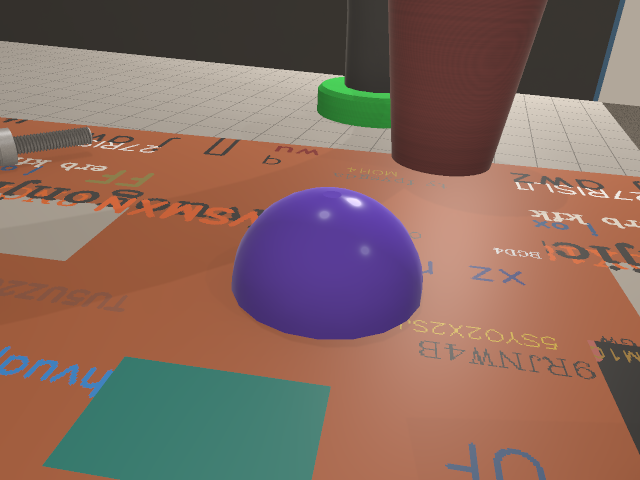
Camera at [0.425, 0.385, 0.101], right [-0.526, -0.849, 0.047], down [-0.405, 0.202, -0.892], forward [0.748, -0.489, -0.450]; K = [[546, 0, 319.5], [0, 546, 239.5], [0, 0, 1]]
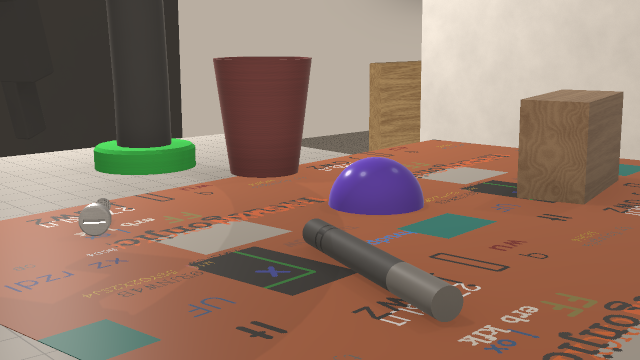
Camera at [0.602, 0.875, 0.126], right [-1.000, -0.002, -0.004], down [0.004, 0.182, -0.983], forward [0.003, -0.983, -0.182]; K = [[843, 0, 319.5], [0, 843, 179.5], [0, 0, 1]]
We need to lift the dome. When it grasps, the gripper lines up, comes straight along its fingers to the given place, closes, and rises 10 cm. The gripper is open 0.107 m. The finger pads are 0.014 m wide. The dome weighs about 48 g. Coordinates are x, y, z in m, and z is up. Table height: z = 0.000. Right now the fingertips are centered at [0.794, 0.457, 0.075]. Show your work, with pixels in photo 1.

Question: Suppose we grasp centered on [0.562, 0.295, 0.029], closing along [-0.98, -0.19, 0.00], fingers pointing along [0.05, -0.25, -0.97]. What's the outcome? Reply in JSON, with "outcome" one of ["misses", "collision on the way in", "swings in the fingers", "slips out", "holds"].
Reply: Open fingertips: [228, 166] and [460, 277]
Their height above the table: 0.029 m
Way in: clear.
The fingers overlap it by 0.004 m from their tips.
They meet a corner or a slope.
That's too steep for friction to hold.
Answer: {"outcome": "slips out"}
